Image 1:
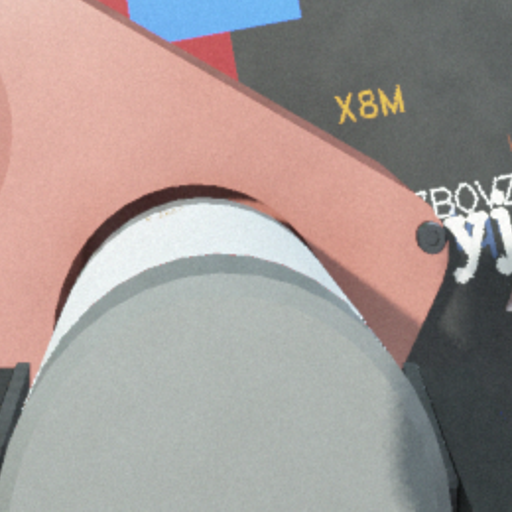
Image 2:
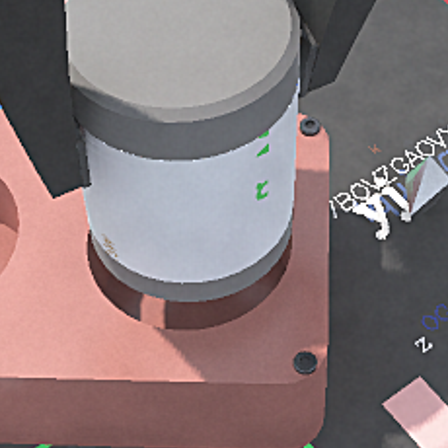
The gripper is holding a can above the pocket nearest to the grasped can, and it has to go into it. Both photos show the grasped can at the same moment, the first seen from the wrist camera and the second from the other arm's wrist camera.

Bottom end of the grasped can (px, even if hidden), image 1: (201, 350)

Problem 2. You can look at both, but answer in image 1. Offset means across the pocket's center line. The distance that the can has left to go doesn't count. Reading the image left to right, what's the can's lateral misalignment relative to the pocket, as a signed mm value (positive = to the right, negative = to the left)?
+1.3 mm

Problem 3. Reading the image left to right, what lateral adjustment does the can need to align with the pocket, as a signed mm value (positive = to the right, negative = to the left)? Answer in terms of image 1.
-1.3 mm
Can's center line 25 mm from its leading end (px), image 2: (187, 159)
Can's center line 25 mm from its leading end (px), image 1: (208, 397)
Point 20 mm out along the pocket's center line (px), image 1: (193, 375)
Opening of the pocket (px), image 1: (195, 336)

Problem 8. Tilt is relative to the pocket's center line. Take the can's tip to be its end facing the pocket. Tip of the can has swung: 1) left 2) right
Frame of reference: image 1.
1

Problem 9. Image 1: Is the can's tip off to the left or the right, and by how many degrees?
The left, 2.9°
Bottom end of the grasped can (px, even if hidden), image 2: (191, 221)
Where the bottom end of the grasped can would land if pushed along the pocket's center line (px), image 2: (193, 237)

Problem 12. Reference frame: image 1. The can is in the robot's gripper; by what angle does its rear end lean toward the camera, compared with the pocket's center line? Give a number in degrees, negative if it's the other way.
2.4

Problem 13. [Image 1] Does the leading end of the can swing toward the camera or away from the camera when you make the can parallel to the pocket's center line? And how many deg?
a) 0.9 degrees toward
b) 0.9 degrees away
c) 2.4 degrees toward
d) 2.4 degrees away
c
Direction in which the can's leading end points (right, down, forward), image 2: [0.01, 0.58, 0.81]
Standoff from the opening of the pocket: 7.5 mm
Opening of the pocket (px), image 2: (189, 239)
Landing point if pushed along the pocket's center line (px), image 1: (202, 336)

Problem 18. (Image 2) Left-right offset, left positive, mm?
-1.2 mm

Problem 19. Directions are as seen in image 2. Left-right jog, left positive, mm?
1.2 mm
